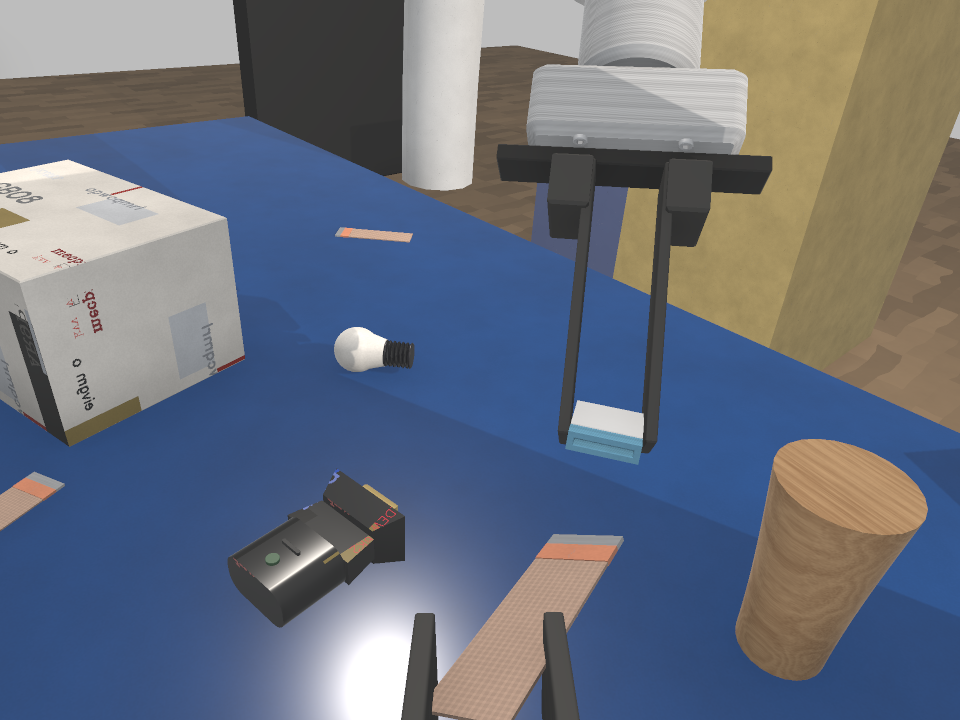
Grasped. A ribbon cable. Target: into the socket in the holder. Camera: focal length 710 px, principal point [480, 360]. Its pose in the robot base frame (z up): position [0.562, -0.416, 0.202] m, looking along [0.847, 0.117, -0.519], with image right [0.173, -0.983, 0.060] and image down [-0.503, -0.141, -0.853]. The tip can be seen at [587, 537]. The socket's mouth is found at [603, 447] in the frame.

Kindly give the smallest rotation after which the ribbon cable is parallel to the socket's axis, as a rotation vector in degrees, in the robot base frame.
[3, 1, 14]
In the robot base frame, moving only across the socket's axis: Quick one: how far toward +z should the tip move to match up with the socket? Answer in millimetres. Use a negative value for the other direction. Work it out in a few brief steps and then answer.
Move to the right ≈ -0.1 mm, along [-0.08, -1.00, 0.01]
Move away from the viewer ≈ 4.2 mm, along [-0.18, 0.01, -0.98]
z: -0.1 × 0.01 + 4.2 × -0.98 = -4.1 mm
=> -4.1
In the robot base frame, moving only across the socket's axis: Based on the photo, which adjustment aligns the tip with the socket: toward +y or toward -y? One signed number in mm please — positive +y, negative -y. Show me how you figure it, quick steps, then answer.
Move to the right ≈ -0.1 mm, along [-0.08, -1.00, 0.01]
Move away from the viewer ≈ 4.2 mm, along [-0.18, 0.01, -0.98]
y: -0.1 × -1.0 + 4.2 × 0.01 = 0.1 mm
=> 0.1
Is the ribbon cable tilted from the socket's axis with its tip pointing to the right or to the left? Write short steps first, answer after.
Tip at [587, 537]
50 mm back along its center line: [479, 692]
If it were straight, that would be at [555, 716]
The difference has a component of 79.9 px to the left
At about 6.35 px/mm, that's 79.9 / 6.35 = 12.6 mm
Its back end leans asin(12.6 / 50) = 15° that way, so its tip points to the right
=> right
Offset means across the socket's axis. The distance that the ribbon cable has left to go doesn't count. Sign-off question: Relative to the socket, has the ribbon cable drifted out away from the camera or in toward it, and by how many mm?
In toward the camera, 4.2 mm
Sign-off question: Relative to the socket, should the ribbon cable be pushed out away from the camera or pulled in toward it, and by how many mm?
Out away from the camera, 4.2 mm
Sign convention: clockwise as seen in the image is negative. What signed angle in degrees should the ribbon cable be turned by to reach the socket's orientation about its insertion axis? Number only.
-23
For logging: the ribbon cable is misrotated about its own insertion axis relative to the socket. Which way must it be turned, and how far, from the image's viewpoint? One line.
clockwise 23 degrees
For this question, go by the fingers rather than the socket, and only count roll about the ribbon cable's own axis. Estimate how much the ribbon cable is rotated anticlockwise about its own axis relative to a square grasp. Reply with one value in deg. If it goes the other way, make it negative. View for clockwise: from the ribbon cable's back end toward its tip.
15
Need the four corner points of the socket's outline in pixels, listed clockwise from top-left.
[574, 438], [633, 451], [632, 457], [573, 444]
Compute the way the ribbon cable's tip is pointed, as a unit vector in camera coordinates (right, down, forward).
[0.48, -0.30, 0.83]
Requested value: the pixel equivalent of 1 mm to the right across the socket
3.5
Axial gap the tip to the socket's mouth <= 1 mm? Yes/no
no
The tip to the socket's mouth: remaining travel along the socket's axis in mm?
52.7 mm
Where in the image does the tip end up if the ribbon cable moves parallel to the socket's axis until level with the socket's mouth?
[605, 434]
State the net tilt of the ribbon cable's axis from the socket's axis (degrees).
15
